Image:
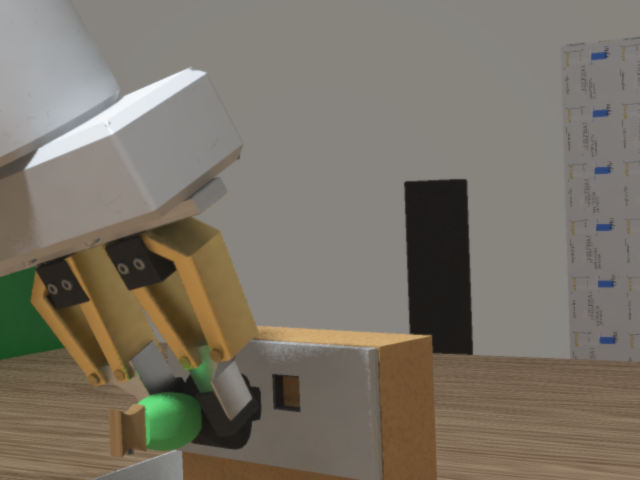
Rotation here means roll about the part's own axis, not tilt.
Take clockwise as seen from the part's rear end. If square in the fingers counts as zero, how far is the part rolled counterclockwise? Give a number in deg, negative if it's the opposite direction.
-11

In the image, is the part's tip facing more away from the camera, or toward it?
Away
